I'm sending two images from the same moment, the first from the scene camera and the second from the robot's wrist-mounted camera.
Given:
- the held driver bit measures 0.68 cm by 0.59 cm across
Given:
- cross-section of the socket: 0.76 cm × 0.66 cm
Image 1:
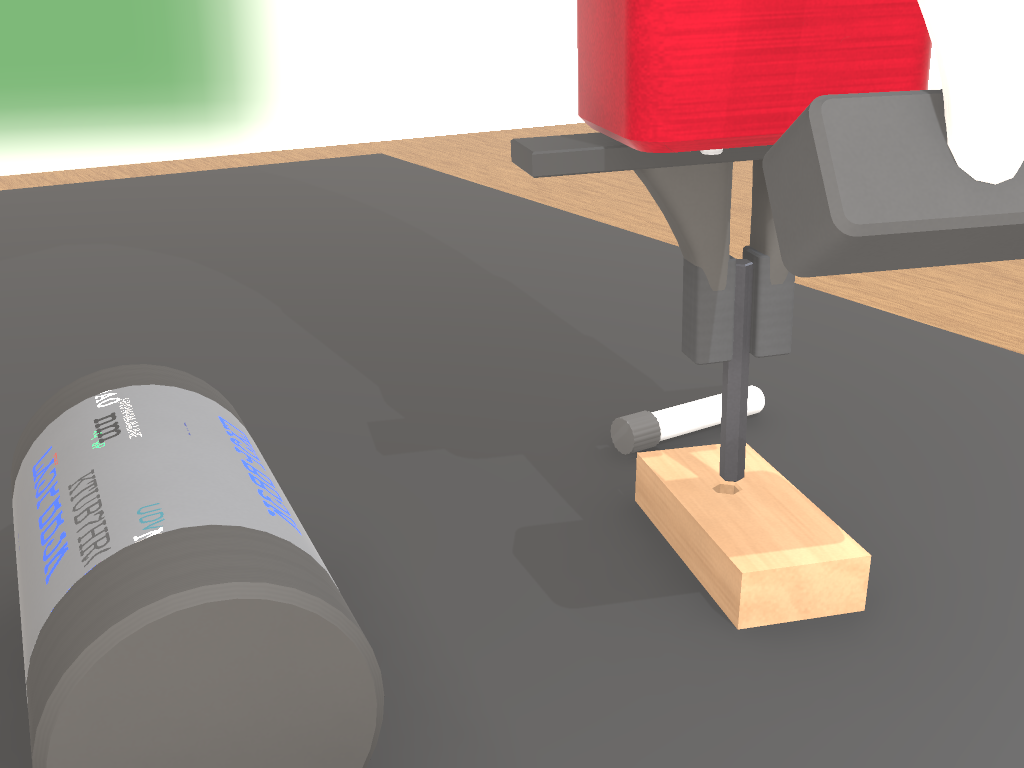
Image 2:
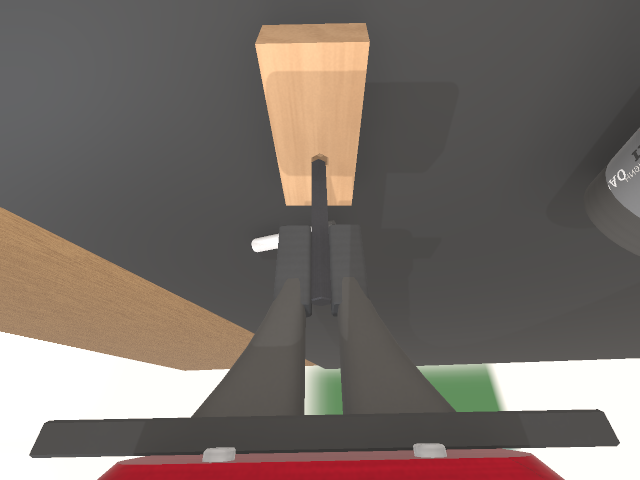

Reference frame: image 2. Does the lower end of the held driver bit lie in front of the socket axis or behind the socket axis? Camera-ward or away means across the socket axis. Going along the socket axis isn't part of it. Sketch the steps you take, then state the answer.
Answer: Image 2: tip at [318, 164], socket at [320, 162]
Image 1: tip at [731, 477], socket at [726, 487]
Let g be the gap along the axis, d the offset away from image 2's camera, and s the offset to the right in image 2
s ≈ -0.7 mm
In image 2 it looks 1.1 mm out along the axis: 0.63 g + 0.78 d = 1.1
In image 1 it looks 2.9 mm out along the axis: 0.9 g + 0.39 d - 0.17 s = 2.9
Solving: g = 3.8 mm, d = -1.7 mm
=> in front

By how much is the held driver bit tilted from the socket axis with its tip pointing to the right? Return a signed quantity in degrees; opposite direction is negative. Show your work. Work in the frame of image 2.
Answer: Tip at [318, 164]
50 mm back along its center line: [320, 268]
If it were straight, that would be at [314, 268]
The difference has a component of 5.9 px to the right
At about 3.14 px/mm, that's 5.9 / 3.14 = 1.9 mm
Its tail end leans asin(1.9 / 50) = 2° that way, so its tip points to the left
=> -2

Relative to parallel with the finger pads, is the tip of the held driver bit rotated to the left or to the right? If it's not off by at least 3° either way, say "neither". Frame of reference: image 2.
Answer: neither
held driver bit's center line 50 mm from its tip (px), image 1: [738, 303]
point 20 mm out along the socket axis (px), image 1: [731, 420]
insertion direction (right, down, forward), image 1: [0.00, 0.94, 0.35]
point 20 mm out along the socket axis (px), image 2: [319, 195]
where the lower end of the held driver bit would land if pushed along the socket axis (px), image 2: [318, 158]
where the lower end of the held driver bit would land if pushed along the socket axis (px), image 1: [730, 490]
